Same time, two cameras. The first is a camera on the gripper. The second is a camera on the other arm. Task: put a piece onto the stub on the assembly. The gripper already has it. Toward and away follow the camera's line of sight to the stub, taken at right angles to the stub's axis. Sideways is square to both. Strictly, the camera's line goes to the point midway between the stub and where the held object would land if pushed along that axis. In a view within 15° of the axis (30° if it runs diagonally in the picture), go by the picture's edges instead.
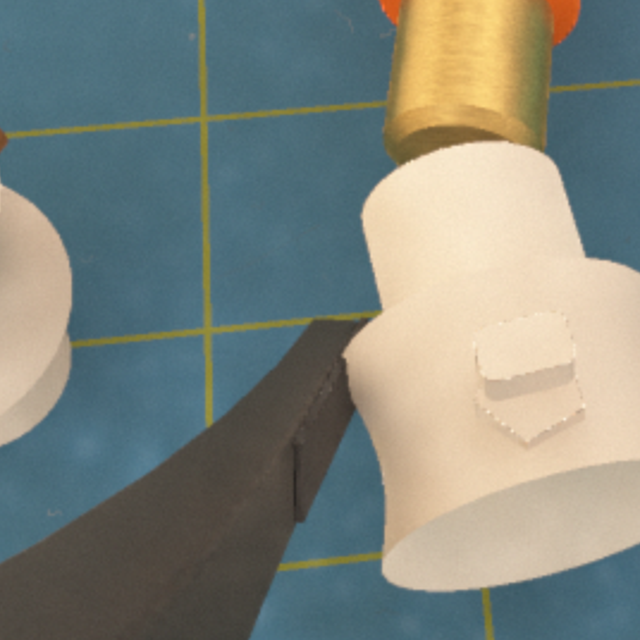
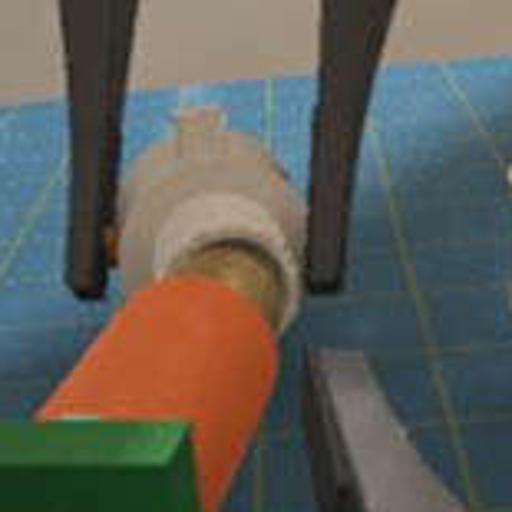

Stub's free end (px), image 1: (462, 161)
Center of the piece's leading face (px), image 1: (462, 200)
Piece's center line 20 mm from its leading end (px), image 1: (499, 336)
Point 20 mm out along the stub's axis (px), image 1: (448, 300)
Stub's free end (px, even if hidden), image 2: (226, 301)
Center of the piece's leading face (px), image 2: (230, 293)
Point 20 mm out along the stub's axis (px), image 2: (247, 265)
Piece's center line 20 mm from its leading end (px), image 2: (219, 258)
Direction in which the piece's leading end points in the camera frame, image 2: [0.10, 0.39, -0.91]
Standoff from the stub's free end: 5.5 mm
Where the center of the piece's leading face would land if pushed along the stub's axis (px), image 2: (224, 304)
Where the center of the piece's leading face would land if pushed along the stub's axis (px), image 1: (465, 163)
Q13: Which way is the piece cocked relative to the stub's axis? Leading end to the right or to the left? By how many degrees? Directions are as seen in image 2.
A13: 16.1° right
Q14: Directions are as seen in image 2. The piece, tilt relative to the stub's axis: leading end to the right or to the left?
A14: Right
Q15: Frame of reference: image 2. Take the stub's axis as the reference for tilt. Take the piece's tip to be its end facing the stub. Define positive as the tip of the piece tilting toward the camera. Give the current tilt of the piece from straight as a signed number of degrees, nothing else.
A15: 9.2
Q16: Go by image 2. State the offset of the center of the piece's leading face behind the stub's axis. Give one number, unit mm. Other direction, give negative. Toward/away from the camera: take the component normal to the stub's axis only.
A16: +0.6
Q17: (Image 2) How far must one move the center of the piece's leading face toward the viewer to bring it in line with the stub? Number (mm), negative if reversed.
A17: +0.6
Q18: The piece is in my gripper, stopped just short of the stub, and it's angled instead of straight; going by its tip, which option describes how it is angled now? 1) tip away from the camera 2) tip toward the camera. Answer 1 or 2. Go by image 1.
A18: 1
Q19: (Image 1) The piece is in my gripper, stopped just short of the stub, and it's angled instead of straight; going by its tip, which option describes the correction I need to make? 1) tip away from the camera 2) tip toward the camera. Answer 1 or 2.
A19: 2
